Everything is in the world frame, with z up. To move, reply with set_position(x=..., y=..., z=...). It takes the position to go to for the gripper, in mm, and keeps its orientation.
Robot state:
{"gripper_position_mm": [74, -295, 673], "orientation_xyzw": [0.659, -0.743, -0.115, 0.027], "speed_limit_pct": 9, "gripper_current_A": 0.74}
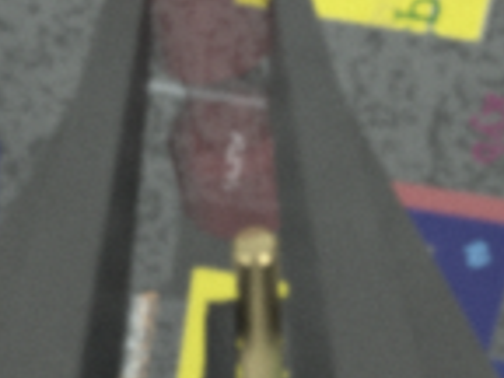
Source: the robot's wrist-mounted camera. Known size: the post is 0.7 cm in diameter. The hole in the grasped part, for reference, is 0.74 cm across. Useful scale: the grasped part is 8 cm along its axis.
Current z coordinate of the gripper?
673 mm
